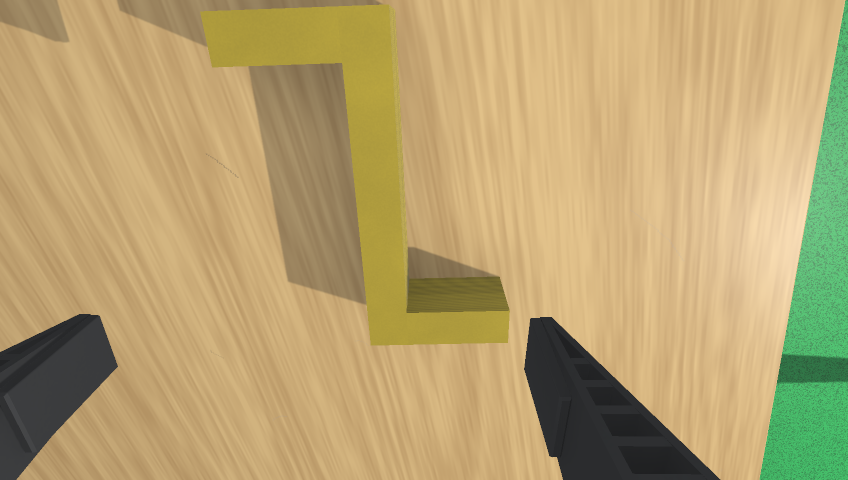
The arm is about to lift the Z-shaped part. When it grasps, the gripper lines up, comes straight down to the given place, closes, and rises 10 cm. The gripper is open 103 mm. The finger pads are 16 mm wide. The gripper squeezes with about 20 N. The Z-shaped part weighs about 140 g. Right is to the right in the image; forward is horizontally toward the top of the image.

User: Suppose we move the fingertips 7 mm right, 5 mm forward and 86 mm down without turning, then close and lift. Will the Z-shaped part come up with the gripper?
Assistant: No
